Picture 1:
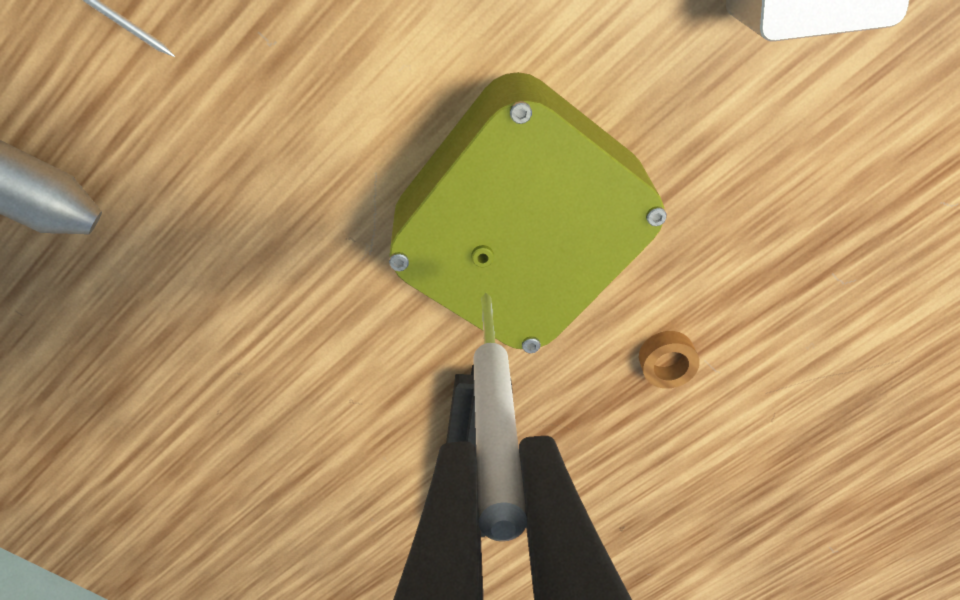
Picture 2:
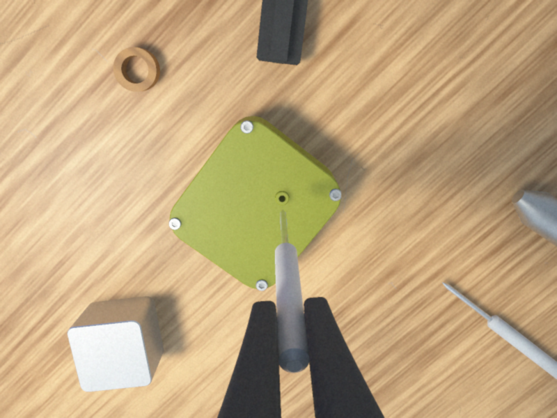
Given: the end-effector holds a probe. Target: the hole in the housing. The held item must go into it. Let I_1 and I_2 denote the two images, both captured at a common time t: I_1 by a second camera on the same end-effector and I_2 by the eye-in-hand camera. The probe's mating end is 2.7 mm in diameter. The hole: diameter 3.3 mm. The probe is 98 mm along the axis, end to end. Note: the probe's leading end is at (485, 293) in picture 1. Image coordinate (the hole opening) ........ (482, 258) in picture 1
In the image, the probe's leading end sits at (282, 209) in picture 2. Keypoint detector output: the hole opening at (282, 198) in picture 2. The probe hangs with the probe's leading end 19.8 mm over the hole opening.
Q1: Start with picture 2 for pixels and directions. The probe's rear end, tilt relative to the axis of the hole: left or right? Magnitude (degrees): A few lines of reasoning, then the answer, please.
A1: Tip at (282, 209)
50 mm back along its center line: (287, 269)
If it were straight, that would be at (284, 248)
The difference has a component of 3.0 px right
At about 2.98 px/mm, that's 3.0 / 2.98 = 1.0 mm
Its rear end leans asin(1.0 / 50) = 1° that way, so its tip points left
Answer: right, 1°
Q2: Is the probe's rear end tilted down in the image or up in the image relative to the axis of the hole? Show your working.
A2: Tip at (282, 209)
50 mm back along its center line: (287, 269)
If it were straight, that would be at (284, 248)
The difference has a component of 21.3 px down in the image
At about 2.81 px/mm, that's 21.3 / 2.81 = 7.6 mm
Its rear end leans asin(7.6 / 50) = 9° that way, so its tip points up in the image
Answer: down
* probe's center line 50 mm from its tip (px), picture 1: (492, 383)
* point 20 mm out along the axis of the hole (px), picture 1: (486, 293)
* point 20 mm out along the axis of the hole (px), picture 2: (282, 209)
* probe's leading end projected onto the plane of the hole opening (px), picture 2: (282, 198)
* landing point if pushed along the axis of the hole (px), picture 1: (482, 258)
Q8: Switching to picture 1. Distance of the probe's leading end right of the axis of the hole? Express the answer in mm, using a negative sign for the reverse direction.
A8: 0.0
